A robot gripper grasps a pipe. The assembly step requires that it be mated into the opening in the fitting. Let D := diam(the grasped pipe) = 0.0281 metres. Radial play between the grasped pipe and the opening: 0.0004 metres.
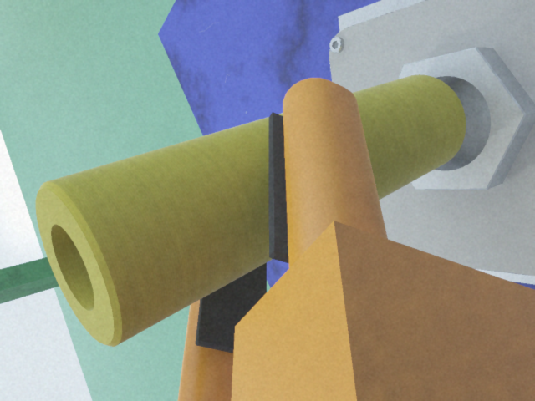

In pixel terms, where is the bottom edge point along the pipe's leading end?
[428, 168]
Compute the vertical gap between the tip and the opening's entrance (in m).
0.0104 m
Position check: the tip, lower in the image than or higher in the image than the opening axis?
Higher
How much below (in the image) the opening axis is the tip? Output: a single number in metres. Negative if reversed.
-0.0015
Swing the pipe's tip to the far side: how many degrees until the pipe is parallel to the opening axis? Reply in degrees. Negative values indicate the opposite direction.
1
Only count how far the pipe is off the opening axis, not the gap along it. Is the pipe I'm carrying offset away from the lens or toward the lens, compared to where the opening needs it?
It's offset away from the lens.
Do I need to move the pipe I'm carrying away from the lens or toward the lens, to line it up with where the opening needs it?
I need to move it toward the lens.
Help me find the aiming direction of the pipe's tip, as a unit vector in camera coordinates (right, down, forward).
[0.72, -0.32, 0.61]
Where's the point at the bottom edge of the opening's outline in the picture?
[448, 170]
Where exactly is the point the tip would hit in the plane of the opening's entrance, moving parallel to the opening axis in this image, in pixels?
[437, 120]
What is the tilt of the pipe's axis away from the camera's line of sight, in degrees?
32°
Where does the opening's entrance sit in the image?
[442, 124]
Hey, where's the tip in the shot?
[419, 123]
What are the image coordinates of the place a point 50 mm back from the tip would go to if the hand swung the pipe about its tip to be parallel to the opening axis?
[301, 142]
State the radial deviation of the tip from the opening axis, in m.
0.0023 m
